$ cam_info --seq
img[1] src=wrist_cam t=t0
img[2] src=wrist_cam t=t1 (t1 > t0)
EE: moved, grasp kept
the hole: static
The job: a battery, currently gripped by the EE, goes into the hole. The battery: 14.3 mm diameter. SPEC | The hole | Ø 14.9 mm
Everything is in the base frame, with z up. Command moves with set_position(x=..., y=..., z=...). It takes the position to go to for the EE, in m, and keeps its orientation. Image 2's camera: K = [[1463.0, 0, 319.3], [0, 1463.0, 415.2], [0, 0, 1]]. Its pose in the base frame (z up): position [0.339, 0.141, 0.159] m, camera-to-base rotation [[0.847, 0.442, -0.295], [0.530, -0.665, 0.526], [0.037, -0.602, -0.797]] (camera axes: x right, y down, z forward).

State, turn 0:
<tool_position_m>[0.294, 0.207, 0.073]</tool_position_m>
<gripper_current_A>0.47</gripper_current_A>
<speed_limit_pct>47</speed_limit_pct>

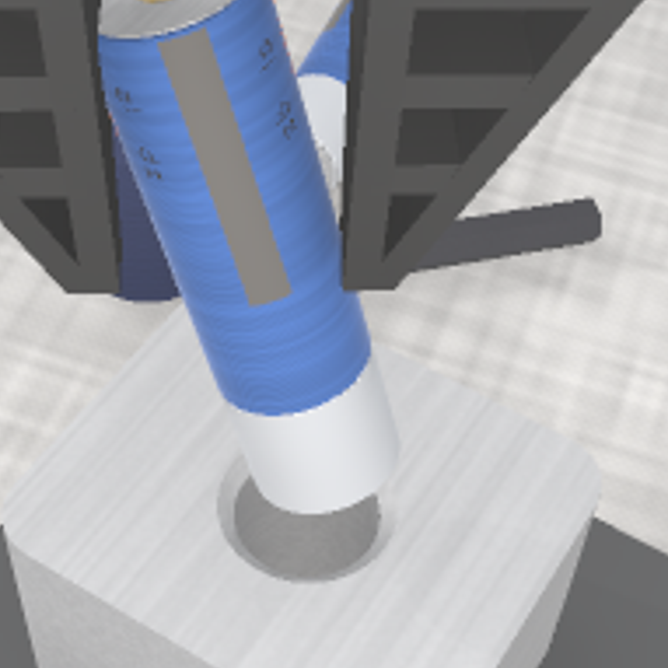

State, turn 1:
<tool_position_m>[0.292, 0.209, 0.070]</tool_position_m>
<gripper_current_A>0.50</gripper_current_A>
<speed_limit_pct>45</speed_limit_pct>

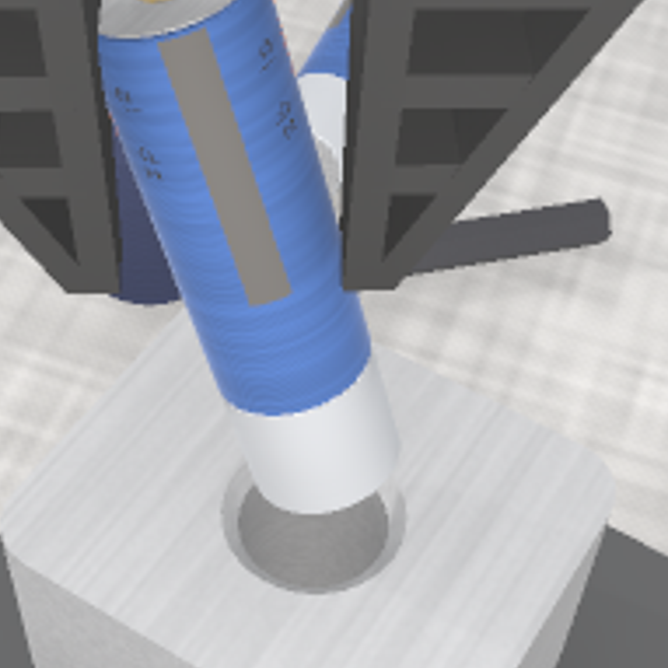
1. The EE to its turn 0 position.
set_position(x=0.294, y=0.207, z=0.073)
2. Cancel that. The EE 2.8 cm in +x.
set_position(x=0.320, y=0.209, z=0.070)
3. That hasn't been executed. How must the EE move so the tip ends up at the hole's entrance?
set_position(x=0.292, y=0.207, z=0.063)
